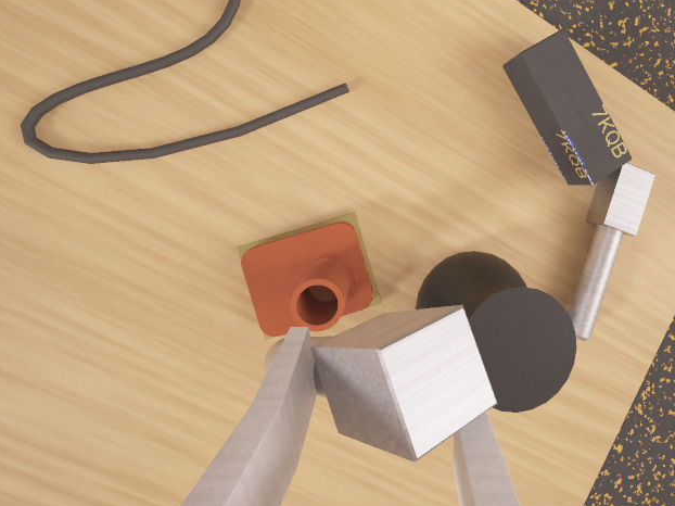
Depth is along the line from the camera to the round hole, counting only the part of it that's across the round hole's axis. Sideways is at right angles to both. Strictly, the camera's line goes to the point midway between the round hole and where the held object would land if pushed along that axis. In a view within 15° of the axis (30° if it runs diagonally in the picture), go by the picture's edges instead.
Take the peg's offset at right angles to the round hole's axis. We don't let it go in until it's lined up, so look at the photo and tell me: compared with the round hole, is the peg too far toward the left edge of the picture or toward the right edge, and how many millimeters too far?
Toward the left edge, 1 mm
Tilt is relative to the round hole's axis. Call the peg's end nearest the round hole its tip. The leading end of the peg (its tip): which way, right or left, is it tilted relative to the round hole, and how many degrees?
Left, 16°
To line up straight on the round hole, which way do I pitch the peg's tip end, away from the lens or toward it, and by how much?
Toward the lens, 26°
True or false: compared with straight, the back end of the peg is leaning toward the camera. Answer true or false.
true
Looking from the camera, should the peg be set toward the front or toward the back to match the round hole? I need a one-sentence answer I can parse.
It should be set toward the front.
